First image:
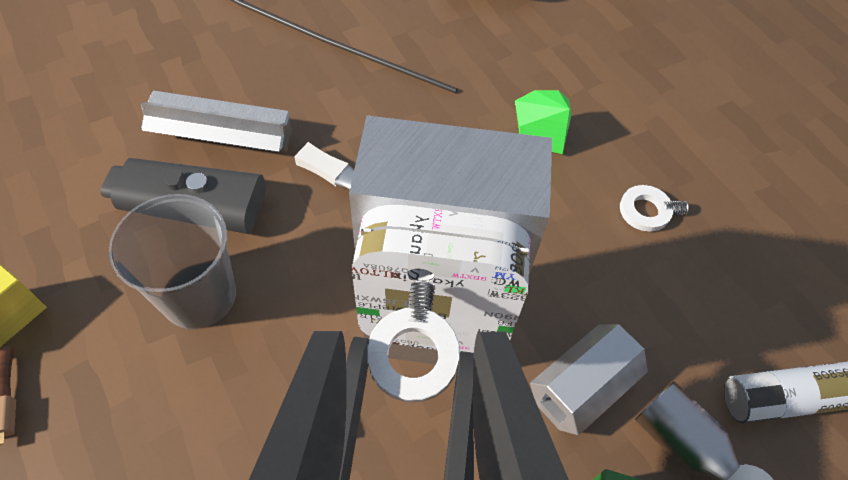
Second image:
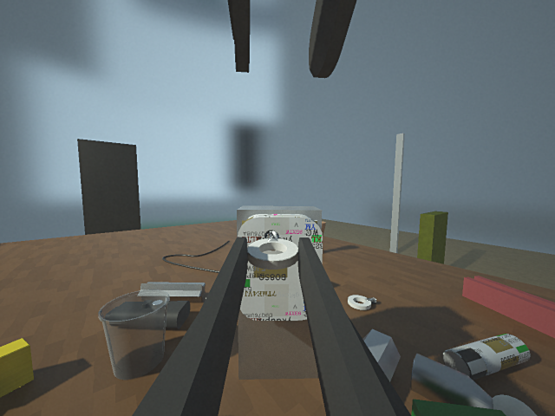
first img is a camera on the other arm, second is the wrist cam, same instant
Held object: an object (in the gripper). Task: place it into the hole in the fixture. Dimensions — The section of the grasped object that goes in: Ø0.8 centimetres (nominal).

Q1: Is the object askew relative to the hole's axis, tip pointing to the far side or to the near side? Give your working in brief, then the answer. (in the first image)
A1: If it were straight, the object would be seen about 62° from end-on
It's seen about 71° from end-on
Its rear end leans 71 - 62 = 9° to the far side, so its tip points to the near side
Answer: Near side
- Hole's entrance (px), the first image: [420, 275]
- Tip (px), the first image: [423, 284]
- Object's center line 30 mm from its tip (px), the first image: [409, 381]
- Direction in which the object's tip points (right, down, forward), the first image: [0.13, -0.91, 0.39]
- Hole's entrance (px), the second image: [271, 236]
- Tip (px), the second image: [273, 236]
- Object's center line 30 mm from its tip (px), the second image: [272, 259]
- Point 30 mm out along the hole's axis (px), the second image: [270, 249]
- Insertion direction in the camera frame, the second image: [-0.03, -0.10, 1.00]
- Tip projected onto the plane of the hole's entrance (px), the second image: [272, 235]
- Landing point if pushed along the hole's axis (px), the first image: [424, 274]
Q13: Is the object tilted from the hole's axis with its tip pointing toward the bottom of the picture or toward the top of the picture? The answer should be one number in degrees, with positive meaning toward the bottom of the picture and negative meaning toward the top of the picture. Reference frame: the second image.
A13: -9
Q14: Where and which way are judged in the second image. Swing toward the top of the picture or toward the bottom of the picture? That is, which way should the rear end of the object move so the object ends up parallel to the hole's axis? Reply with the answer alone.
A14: Up
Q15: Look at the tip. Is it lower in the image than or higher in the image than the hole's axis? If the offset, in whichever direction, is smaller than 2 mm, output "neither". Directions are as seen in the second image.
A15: neither
